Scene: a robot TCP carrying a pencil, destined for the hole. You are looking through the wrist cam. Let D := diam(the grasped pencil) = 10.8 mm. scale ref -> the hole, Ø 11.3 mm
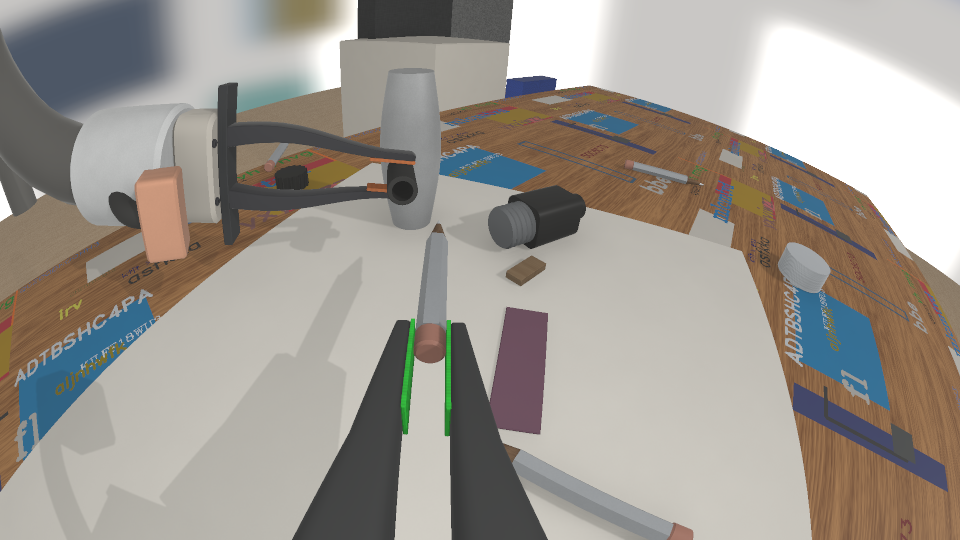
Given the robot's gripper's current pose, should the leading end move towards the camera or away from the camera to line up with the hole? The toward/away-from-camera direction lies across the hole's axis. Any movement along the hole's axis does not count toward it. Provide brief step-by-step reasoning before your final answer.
Leading end at [438, 221], hole at [402, 191]
Gap along the axis ≈ 0.2 mm
Pushed straight in, it lands at [438, 221]
Its miss has a component of 37.0 px away from the camera
Scale that way ≈ 1.72 px/mm
Offset = 37.0 / 1.72 = 21.5 mm
=> Towards
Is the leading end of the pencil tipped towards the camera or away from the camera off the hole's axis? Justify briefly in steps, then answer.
Leading end at [438, 221]
50 mm back along its center line: [435, 269]
If it were straight, that would be at [452, 269]
The difference has a component of 3.1 px towards the camera
At about 1.93 px/mm, that's 3.1 / 1.93 = 1.6 mm
Its back end leans asin(1.6 / 50) = 2° that way, so its leading end points away from the camera
=> Away
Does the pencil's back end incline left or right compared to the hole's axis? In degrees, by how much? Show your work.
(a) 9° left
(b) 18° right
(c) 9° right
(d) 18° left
Leading end at [438, 221]
50 mm back along its center line: [435, 269]
If it were straight, that would be at [452, 269]
The difference has a component of 17.5 px left
At about 2.29 px/mm, that's 17.5 / 2.29 = 7.6 mm
Its back end leans asin(7.6 / 50) = 9° that way, so its leading end points right
=> a
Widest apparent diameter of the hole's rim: 22 px
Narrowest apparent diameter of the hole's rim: 20 px
